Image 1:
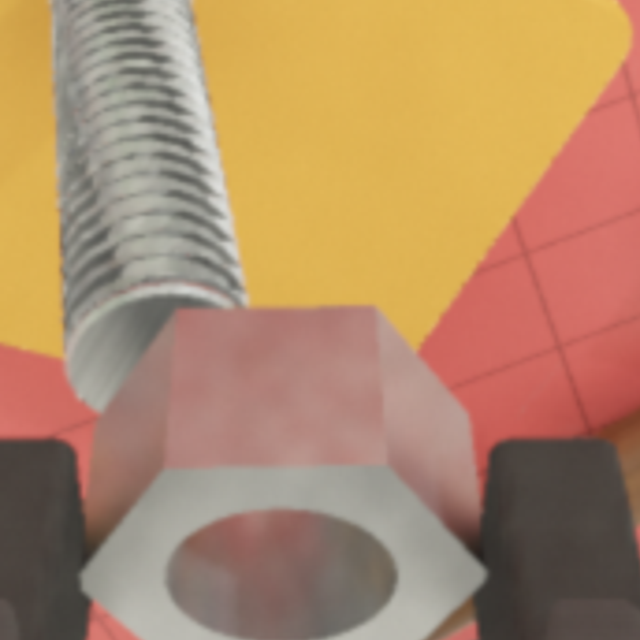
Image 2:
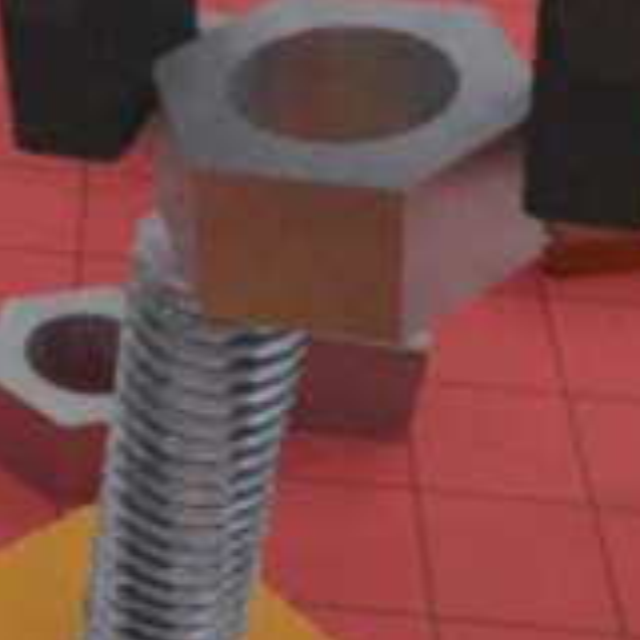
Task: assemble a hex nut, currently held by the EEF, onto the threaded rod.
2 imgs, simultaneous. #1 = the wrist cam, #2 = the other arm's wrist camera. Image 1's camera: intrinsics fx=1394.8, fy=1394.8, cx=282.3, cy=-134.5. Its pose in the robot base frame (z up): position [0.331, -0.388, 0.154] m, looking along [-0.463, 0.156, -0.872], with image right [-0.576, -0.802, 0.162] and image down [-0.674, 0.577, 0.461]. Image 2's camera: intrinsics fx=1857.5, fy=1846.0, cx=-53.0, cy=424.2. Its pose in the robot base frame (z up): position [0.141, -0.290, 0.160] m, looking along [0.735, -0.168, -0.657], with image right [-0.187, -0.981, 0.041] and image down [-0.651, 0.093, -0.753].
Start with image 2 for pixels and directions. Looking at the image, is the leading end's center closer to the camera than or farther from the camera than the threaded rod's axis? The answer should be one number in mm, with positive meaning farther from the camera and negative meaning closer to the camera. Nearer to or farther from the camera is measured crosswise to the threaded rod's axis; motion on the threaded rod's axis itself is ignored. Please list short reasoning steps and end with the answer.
Image 2: leading end at [341, 234], threaded rod at [229, 241]
Image 1: leading end at [281, 414], threaded rod at [160, 360]
Let g be the gap along the axis, d the offset away from image 2's camera, and s the offset to the right in image 2
s ≈ 8.5 mm
In image 2 it looks 1.9 mm out along the axis: 0.82 g + 0.57 d - 0.02 s = 1.9
In image 1 it looks 5.5 mm out along the axis: 0.73 g - 0.67 d - 0.1 s = 5.5
Solving: g = 5.2 mm, d = -3.8 mm
Final answer: -3.8
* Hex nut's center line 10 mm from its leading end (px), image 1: [281, 532]
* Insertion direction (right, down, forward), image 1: [-0.16, -0.46, 0.87]
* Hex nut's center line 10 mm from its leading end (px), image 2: [342, 124]
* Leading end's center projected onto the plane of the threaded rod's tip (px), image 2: [330, 286]
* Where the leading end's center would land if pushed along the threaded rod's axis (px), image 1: [271, 365]
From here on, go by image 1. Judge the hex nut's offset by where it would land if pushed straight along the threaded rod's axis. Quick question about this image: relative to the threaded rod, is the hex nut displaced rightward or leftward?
It's displaced rightward.
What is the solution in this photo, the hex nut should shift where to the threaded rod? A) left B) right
A
